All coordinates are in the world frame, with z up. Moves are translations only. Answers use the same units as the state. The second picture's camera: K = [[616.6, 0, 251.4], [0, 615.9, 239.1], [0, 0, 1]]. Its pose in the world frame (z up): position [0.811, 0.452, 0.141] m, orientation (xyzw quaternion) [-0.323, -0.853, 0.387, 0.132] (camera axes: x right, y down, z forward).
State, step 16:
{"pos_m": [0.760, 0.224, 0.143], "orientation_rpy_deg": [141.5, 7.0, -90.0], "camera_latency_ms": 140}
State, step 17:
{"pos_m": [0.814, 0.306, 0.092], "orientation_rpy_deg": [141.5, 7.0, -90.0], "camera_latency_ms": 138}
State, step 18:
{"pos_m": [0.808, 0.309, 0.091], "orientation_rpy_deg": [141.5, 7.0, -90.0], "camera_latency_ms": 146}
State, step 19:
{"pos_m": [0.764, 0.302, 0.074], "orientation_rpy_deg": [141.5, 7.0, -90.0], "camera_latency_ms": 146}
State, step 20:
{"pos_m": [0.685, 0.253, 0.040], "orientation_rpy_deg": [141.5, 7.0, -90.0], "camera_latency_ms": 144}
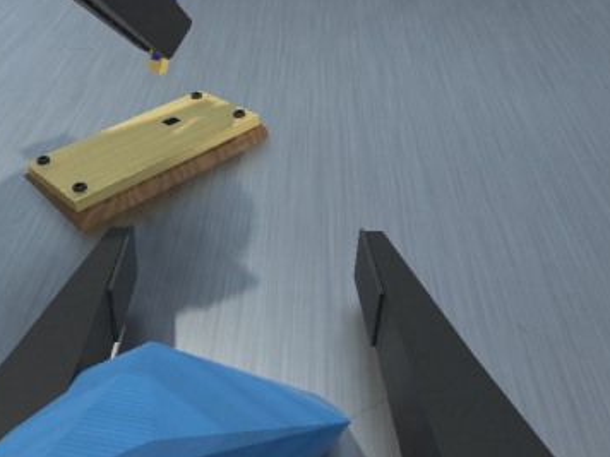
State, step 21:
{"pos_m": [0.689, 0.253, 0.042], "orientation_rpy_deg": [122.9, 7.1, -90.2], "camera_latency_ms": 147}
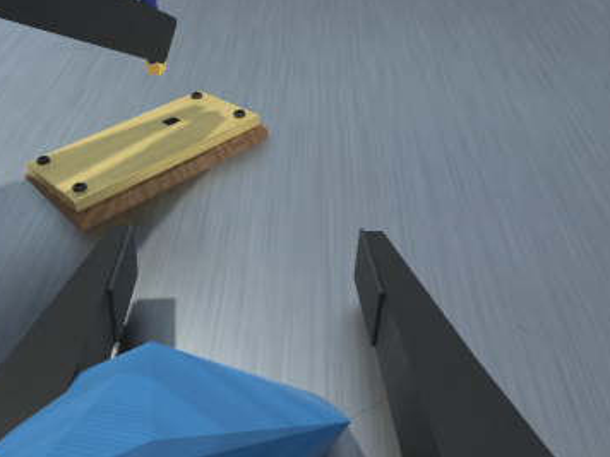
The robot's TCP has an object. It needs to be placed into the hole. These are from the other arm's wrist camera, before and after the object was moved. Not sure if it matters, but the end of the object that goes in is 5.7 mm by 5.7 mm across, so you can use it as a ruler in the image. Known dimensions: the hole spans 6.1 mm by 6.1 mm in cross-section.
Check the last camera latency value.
147 ms
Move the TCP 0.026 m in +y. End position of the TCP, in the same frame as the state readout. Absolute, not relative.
[0.689, 0.279, 0.042]
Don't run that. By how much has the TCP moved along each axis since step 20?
[0.004, 0.000, 0.002]
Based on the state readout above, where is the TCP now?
[0.689, 0.253, 0.042]
